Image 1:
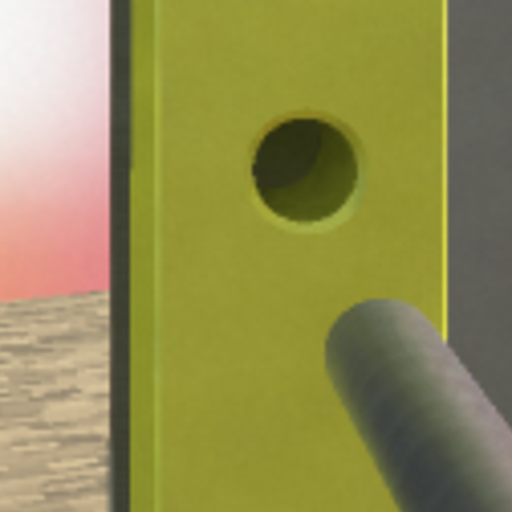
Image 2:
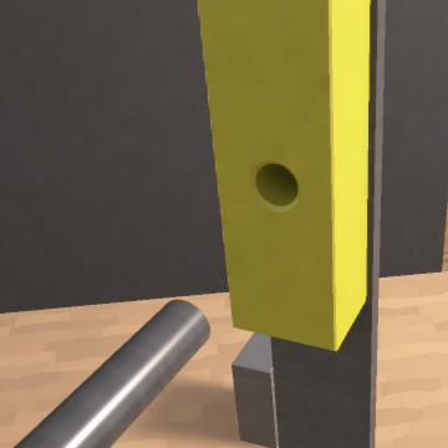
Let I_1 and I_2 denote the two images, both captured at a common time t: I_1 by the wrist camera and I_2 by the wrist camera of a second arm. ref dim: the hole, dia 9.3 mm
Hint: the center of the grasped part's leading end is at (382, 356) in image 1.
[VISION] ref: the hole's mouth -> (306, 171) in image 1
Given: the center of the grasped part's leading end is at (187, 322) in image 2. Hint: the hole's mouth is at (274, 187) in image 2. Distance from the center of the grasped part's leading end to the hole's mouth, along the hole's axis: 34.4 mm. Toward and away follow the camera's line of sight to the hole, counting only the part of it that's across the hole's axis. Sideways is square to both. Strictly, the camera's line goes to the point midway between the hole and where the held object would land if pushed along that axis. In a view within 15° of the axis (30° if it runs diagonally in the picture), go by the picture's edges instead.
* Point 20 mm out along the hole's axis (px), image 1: (347, 209)
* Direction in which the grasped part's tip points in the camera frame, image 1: [0.07, -0.03, 1.00]
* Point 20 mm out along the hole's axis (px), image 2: (225, 233)
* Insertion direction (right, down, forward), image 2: [0.34, -0.45, 0.83]
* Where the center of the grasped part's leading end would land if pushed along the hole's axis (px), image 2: (277, 225)
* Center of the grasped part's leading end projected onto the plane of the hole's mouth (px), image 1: (306, 270)
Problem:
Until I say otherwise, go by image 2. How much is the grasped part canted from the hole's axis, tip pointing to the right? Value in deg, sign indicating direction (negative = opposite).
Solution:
1
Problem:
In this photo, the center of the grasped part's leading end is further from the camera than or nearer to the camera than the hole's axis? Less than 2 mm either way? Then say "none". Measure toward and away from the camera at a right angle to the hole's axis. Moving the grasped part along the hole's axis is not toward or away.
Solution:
Further
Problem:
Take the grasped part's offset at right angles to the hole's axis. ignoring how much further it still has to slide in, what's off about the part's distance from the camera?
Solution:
it's too far
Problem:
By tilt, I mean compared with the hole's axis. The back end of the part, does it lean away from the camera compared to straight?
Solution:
Yes
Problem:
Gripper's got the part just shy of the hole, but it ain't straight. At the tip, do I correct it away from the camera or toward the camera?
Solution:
Away
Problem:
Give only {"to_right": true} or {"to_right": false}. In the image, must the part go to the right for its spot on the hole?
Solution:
{"to_right": false}
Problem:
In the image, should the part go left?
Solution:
Yes
